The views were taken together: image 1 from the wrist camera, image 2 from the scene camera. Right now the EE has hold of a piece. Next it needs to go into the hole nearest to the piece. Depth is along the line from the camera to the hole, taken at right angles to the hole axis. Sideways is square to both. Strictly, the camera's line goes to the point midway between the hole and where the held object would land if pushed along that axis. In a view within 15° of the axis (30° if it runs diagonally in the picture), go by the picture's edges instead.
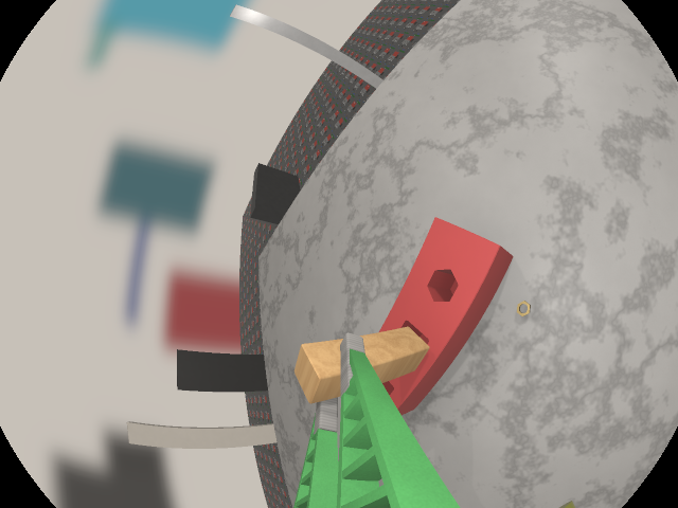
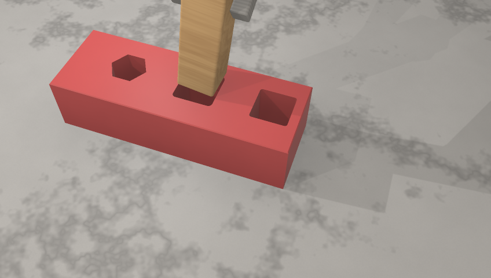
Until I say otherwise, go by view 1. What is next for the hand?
Tilt the piece's back end 5° up in the image and 5° toward the camera, pivoting on its leading end. Move the piece 4.2 mm up in the image and 3.9 mm away from the camera. Then push it straight in.

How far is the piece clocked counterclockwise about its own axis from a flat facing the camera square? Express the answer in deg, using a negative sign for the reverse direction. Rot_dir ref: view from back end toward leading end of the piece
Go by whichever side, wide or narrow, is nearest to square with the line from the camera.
35
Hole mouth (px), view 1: (409, 343)
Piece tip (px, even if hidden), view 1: (411, 348)
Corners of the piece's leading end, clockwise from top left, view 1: (408, 326), (429, 347), (414, 370), (395, 349)
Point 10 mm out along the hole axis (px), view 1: (400, 344)
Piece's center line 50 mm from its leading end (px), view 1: (355, 364)
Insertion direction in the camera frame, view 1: [0.81, 0.18, 0.56]
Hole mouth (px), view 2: (199, 86)
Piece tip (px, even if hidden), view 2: (202, 77)
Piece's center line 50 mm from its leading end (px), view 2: (208, 18)
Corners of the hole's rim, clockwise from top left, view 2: (188, 67), (225, 77), (210, 106), (171, 95)
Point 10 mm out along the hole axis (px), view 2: (198, 75)
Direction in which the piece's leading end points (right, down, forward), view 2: [-0.14, 0.57, 0.81]
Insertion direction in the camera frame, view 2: [-0.02, 0.61, 0.79]
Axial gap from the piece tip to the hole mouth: 2.6 mm
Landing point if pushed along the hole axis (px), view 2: (202, 80)
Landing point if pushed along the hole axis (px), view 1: (413, 348)
